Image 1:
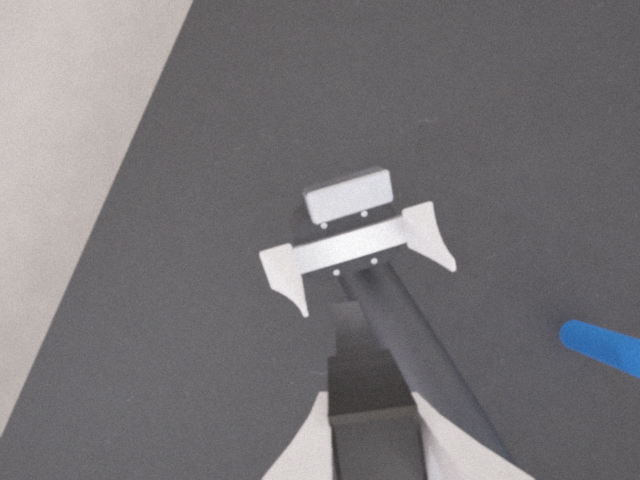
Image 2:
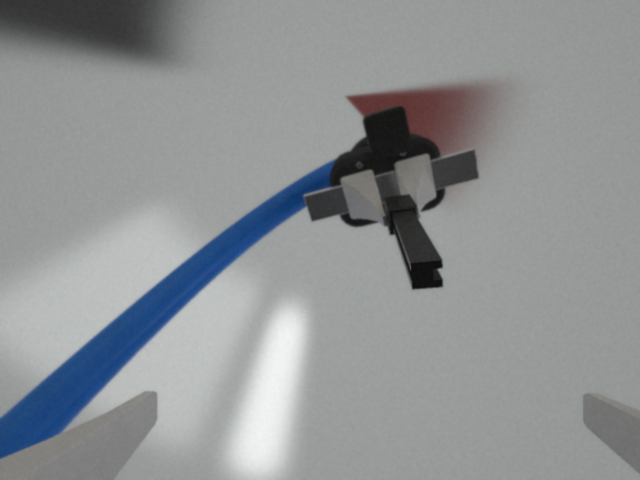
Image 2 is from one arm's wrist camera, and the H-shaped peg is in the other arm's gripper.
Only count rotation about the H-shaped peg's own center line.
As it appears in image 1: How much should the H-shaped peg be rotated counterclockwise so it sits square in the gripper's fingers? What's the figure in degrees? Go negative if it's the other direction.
-8
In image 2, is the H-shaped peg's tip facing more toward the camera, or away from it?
toward
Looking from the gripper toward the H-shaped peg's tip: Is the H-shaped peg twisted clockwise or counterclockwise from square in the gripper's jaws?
counterclockwise
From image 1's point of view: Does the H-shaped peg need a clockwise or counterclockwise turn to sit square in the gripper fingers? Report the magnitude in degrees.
clockwise, 8 degrees
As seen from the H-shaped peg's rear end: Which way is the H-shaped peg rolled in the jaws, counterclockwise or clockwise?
counterclockwise
